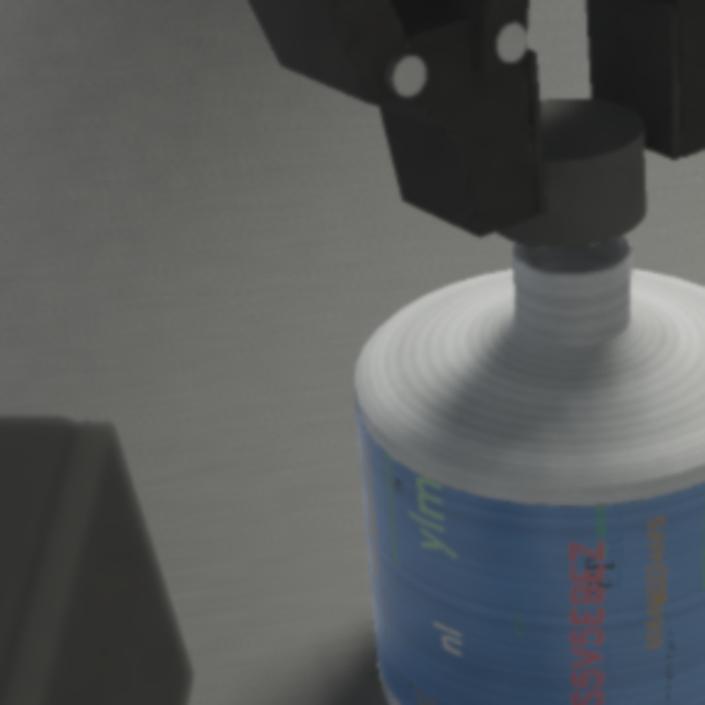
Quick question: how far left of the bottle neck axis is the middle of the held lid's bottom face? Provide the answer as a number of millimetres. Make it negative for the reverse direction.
1
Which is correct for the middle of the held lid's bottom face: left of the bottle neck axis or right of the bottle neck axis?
Left
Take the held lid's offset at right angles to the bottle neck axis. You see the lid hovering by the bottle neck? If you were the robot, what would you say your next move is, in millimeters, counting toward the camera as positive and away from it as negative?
-4 mm
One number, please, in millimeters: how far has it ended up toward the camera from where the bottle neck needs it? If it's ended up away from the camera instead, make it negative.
+4 mm
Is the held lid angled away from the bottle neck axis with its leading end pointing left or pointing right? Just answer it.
Right
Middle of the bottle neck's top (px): (572, 247)
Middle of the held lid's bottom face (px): (566, 214)
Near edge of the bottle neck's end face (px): (572, 274)
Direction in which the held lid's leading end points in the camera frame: [0.03, 0.83, 0.56]
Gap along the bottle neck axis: 7 mm
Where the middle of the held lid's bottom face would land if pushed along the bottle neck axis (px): (566, 259)
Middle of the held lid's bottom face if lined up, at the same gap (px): (571, 202)
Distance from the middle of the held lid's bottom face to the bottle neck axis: 4 mm
